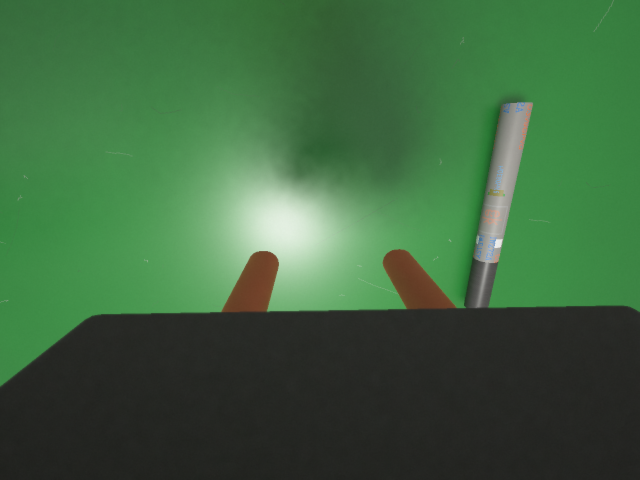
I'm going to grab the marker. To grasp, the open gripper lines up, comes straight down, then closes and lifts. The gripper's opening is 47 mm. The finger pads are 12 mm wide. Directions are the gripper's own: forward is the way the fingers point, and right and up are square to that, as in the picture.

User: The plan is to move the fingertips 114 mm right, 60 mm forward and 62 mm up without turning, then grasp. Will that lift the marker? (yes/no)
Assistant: no
